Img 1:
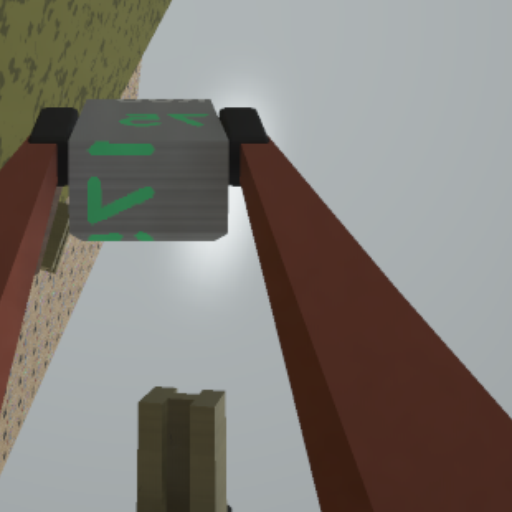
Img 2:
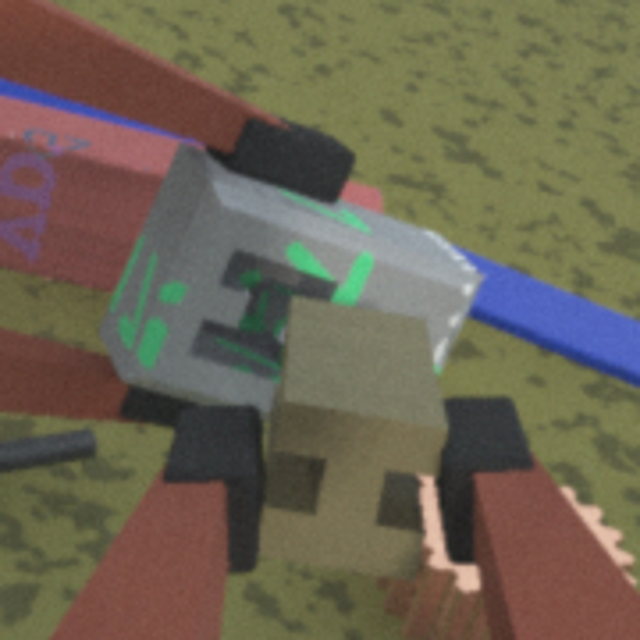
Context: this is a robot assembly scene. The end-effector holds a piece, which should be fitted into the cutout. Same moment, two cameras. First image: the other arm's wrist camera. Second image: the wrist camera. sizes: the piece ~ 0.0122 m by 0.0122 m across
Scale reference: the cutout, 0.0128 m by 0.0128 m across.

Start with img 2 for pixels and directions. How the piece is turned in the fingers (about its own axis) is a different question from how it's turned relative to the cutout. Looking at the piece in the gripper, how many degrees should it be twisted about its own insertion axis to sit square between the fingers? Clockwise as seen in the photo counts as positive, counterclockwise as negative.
-12.3°
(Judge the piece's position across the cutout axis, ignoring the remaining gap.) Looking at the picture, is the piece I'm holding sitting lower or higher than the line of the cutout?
higher
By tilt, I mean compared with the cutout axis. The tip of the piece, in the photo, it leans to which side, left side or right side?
right
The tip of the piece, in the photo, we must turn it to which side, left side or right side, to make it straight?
left
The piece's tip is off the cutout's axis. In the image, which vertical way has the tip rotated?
Down
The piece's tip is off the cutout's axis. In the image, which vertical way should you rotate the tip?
Up
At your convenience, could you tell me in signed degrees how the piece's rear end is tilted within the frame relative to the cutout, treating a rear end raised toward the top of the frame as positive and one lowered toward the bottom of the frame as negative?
+7.3°
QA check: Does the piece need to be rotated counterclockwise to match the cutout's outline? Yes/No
No
